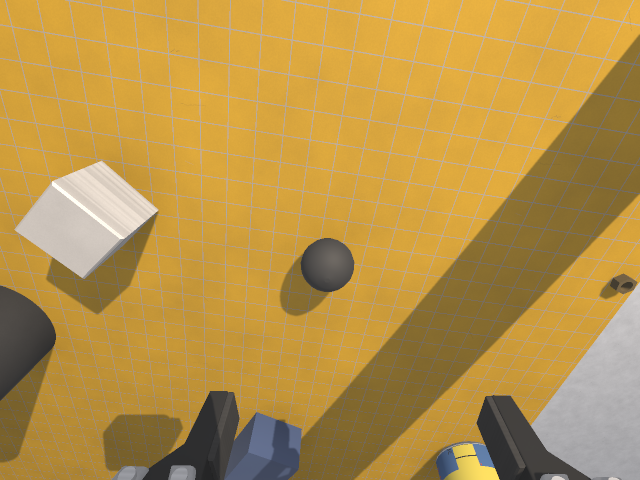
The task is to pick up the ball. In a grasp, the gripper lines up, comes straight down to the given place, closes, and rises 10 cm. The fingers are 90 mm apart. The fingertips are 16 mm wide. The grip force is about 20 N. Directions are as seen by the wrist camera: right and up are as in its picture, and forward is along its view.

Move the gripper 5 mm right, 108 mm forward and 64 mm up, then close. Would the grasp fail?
Yes.

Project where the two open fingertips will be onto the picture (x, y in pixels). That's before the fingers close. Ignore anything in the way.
[283, 237] and [411, 237]

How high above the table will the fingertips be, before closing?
11 mm

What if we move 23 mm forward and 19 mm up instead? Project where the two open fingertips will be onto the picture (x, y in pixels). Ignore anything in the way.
[250, 337] and [454, 339]

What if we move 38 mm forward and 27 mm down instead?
[257, 421] and [442, 424]

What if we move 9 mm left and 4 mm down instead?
[214, 414] and [456, 419]

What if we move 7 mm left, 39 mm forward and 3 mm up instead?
[243, 358] and [426, 361]

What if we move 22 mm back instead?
[218, 442] and [517, 448]

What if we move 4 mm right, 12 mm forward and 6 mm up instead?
[254, 375] and [476, 378]

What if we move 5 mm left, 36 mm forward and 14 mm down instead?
[246, 396] and [433, 399]
